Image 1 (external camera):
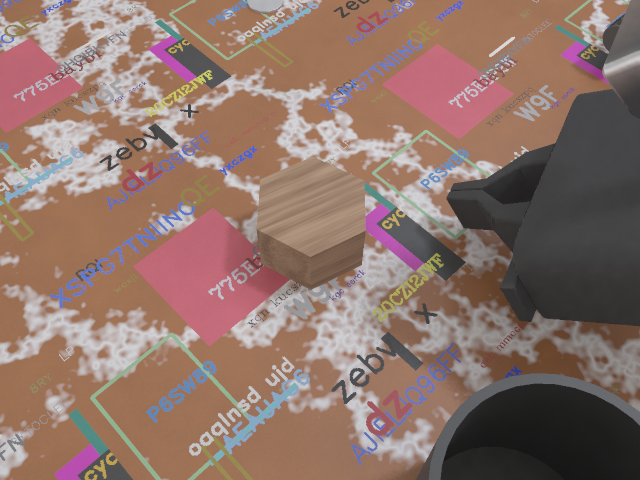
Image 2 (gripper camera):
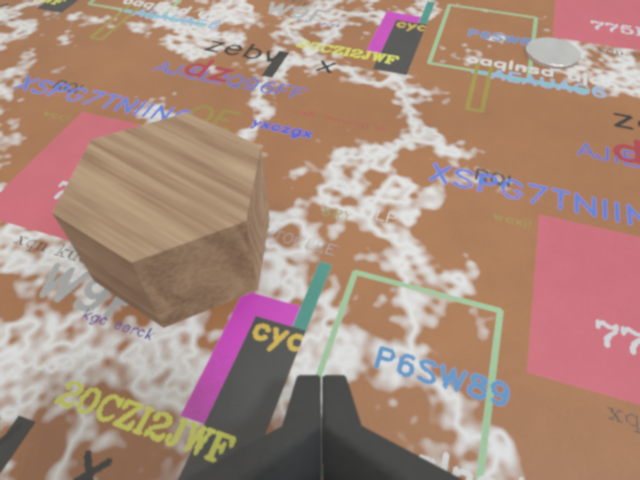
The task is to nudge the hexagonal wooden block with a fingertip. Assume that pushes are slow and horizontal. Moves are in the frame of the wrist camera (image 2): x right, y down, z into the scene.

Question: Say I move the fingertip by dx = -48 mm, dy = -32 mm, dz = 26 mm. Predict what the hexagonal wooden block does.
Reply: It slides, and turns clockwise by about 25° (seen from above).
